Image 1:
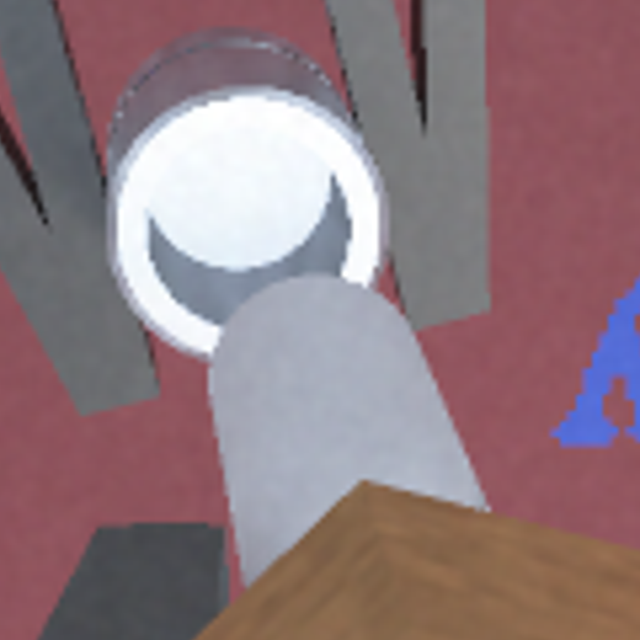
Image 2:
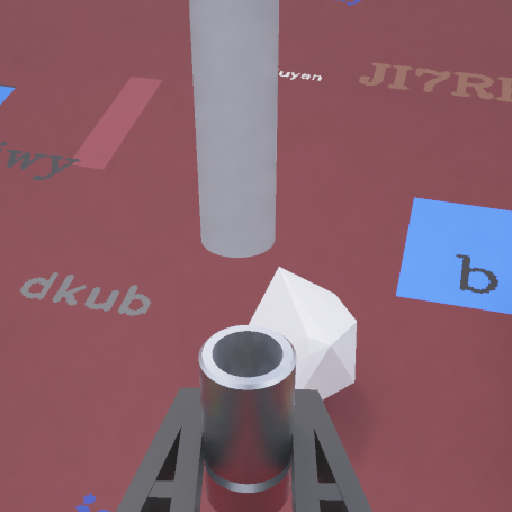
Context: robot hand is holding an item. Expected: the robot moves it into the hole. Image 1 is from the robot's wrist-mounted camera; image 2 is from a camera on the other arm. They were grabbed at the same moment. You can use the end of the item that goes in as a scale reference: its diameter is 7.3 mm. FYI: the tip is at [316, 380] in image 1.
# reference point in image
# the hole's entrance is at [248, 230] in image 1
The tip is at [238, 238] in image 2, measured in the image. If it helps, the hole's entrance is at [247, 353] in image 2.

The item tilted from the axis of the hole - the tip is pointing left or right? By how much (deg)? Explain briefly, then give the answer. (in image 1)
Tip at [316, 380]
20 mm back along its center line: [366, 545]
If it were straight, that would be at [352, 514]
The difference has a component of 13.5 px right
At about 34.69 px/mm, that's 13.5 / 34.69 = 0.4 mm
Its tail end leans asin(0.4 / 20) = 1° that way, so its tip points left
So: 1° left
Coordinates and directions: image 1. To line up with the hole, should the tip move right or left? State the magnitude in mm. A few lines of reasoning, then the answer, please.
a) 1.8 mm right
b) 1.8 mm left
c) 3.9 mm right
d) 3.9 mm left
Tip at [316, 380], hole at [248, 230]
Gap along the axis ≈ 11.8 mm
Pushed straight in, it lands at [300, 319]
Its miss has a component of 49.6 px right
Scale that way ≈ 27.11 px/mm
Offset = 49.6 / 27.11 = 1.8 mm
So: b
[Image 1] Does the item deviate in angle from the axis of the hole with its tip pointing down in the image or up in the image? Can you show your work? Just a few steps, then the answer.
Tip at [316, 380]
20 mm back along its center line: [366, 545]
If it were straight, that would be at [352, 514]
The difference has a component of 32.0 px down in the image
At about 33.76 px/mm, that's 32.0 / 33.76 = 0.9 mm
Its tail end leans asin(0.9 / 20) = 3° that way, so its tip points up in the image
So: Up
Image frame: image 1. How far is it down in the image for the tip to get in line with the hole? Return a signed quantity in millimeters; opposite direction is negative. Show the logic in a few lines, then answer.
Tip at [316, 380], hole at [248, 230]
Gap along the axis ≈ 11.8 mm
Pushed straight in, it lands at [300, 319]
Its miss has a component of 89.7 px down in the image
Scale that way ≈ 26.79 px/mm
Offset = 89.7 / 26.79 = 3.3 mm
So: -3.3
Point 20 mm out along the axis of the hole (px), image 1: [270, 327]
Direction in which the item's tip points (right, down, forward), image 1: [-0.13, -0.29, 0.95]
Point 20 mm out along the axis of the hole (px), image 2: [247, 182]
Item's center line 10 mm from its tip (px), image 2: [236, 141]
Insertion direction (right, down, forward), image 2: [-0.01, 0.73, 0.68]
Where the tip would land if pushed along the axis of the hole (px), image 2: [239, 331]
